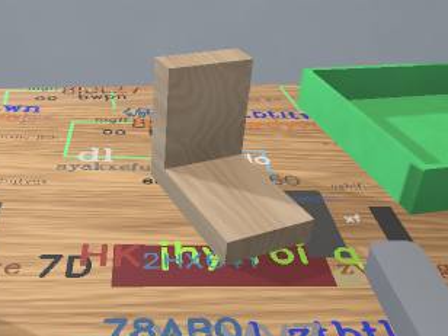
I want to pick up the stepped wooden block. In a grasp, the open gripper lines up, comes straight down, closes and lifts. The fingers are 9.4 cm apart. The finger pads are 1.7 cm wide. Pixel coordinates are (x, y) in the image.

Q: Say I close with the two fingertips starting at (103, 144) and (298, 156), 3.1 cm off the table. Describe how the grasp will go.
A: The fingers miss it, and close on air.
